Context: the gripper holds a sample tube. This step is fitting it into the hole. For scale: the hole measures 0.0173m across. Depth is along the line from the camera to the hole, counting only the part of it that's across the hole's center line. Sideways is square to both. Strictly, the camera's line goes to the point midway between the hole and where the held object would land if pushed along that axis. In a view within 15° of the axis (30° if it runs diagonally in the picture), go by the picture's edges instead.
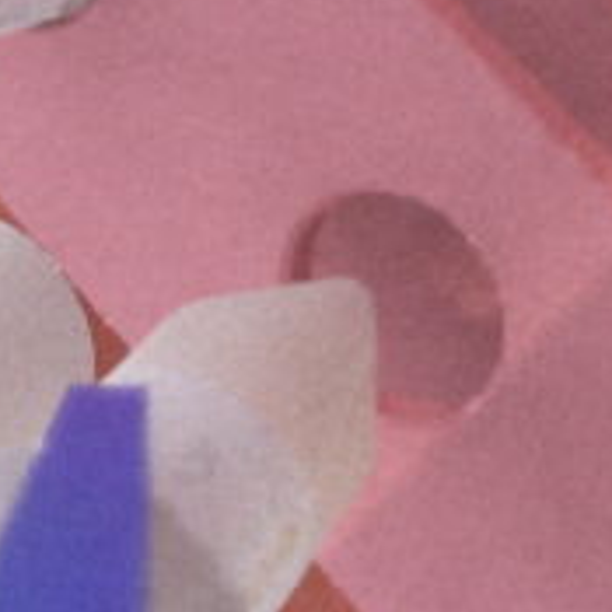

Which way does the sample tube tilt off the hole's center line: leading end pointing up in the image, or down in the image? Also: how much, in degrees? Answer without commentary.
10° up
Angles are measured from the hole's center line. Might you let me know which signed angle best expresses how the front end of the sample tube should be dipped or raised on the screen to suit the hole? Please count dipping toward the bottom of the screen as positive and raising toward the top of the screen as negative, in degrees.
+10°
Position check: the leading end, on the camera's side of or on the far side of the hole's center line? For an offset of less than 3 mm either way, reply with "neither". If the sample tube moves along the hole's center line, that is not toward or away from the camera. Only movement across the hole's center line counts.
neither
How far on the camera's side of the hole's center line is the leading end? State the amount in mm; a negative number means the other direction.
-2
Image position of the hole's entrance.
[387, 311]
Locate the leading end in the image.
[348, 303]
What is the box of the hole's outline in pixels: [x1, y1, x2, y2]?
[284, 194, 499, 424]
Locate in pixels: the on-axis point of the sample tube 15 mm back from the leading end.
[256, 411]
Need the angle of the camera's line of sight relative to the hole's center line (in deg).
36
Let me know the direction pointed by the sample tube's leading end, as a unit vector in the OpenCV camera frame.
[0.47, -0.41, 0.78]
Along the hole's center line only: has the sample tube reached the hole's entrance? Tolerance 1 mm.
Yes
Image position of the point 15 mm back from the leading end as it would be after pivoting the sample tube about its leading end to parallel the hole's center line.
[232, 380]
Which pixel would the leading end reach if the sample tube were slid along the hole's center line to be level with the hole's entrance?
[352, 300]
